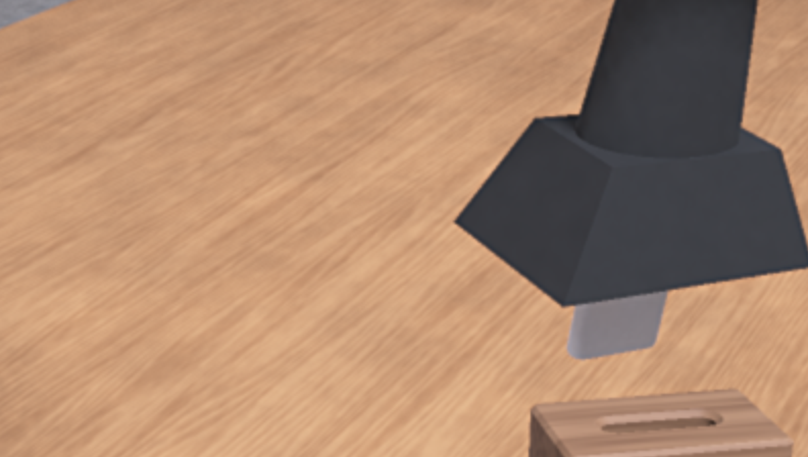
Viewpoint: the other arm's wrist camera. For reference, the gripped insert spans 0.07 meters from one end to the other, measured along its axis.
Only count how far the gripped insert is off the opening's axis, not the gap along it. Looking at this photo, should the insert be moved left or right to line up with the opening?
It should be moved right.
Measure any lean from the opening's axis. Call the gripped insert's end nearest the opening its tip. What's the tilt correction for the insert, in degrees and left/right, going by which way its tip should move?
8° right
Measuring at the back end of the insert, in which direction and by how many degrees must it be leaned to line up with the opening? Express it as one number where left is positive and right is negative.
+8°
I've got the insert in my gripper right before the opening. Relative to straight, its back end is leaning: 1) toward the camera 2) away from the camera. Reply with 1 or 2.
1
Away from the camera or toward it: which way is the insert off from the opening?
away
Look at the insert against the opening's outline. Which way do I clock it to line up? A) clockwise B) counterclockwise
A
